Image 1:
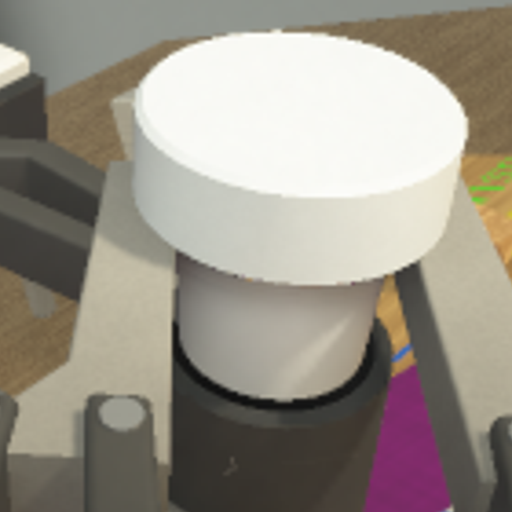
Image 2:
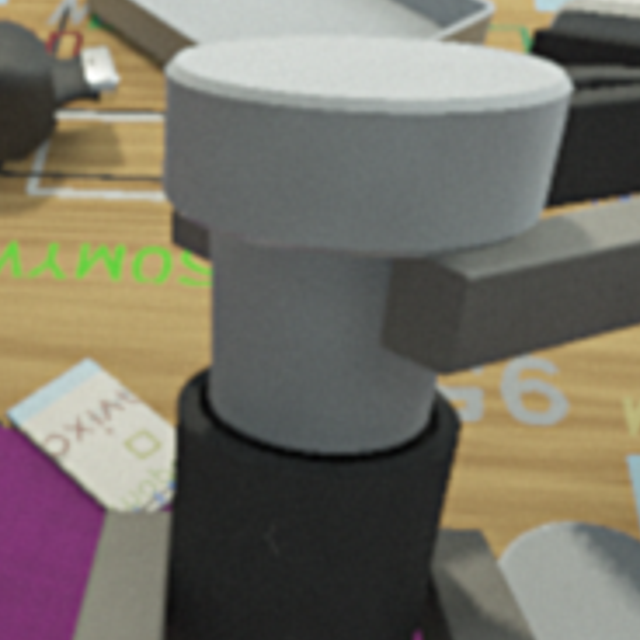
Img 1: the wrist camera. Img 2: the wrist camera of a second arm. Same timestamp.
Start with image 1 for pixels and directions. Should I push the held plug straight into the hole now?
Yes. It's lined up and straight, so guide it straight in.
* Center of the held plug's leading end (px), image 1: [270, 333]
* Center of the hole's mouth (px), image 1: [270, 336]
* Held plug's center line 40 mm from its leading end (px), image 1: [297, 101]
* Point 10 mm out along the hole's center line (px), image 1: [276, 285]
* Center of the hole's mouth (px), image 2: [316, 404]
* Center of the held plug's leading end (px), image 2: [317, 399]
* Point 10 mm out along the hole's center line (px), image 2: [326, 332]
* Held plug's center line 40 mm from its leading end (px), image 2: [362, 66]
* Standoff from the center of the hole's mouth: 1 mm
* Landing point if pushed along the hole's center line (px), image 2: [316, 404]
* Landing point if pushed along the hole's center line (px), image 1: [270, 336]
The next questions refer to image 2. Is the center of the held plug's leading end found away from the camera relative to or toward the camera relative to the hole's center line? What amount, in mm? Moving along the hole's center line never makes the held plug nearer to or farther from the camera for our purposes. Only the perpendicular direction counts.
0 mm
